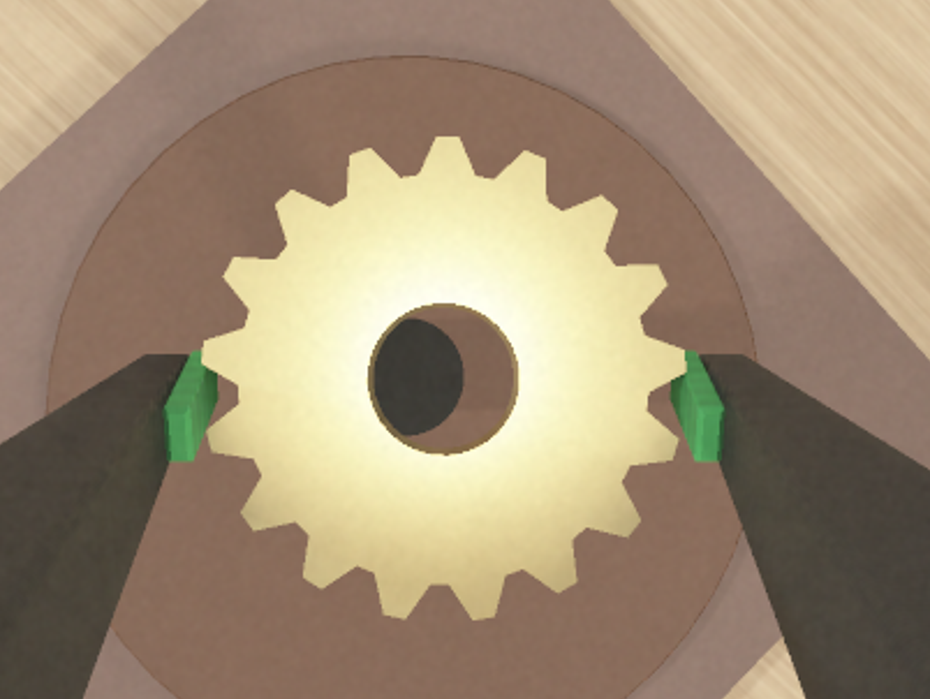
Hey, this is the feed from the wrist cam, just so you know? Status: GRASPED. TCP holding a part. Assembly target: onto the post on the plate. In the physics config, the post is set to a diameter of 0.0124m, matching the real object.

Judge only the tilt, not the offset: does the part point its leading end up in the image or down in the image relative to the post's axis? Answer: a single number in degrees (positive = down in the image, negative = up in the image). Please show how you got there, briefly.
Leading end at (443, 377)
10 mm back along its center line: (443, 378)
If it were straight, that would be at (461, 381)
The difference has a component of 2.1 px up in the image
At about 10.81 px/mm, that's 2.1 / 10.81 = 0.2 mm
Its tail end leans asin(0.2 / 10) = 1° that way, so its leading end points down in the image
Final answer: 1
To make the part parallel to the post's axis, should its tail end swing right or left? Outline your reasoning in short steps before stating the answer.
Leading end at (443, 377)
10 mm back along its center line: (443, 378)
If it were straight, that would be at (461, 381)
The difference has a component of 17.4 px left
At about 10.65 px/mm, that's 17.4 / 10.65 = 1.6 mm
Its tail end leans asin(1.6 / 10) = 9° that way, so its leading end points right
Final answer: Right
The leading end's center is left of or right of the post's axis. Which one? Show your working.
Leading end at (443, 377), post at (405, 376)
Gap along the axis ≈ 7.0 mm
Pushed straight on, it lands at (432, 375)
Its miss has a component of 27.0 px right
Scale that way ≈ 9.48 px/mm
Offset = 27.0 / 9.48 = 2.8 mm
Final answer: Right
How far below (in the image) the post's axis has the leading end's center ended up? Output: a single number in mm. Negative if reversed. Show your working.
Leading end at (443, 377), post at (405, 376)
Gap along the axis ≈ 7.0 mm
Pushed straight on, it lands at (432, 375)
Its miss has a component of 0.9 px up in the image
Scale that way ≈ 9.58 px/mm
Offset = 0.9 / 9.58 = 0.1 mm
Final answer: -0.1
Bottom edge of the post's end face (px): (405, 436)
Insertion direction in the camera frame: [-0.16, -0.01, 0.99]
